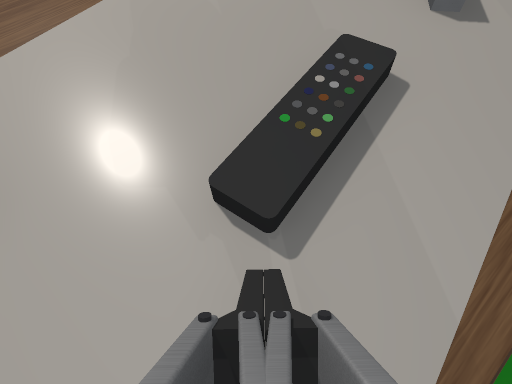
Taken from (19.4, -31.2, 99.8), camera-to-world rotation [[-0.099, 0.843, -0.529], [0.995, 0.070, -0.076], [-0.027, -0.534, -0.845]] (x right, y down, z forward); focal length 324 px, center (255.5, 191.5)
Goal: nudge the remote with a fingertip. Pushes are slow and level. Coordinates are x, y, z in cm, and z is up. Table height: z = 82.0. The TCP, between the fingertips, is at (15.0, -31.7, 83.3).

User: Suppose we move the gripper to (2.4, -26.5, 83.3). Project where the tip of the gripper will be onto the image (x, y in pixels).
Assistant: (353, 116)

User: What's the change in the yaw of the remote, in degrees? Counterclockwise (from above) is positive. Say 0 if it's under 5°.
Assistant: 0

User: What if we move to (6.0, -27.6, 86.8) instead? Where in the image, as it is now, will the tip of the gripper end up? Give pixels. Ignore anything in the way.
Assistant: (352, 117)

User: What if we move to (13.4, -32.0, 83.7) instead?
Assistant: (259, 258)
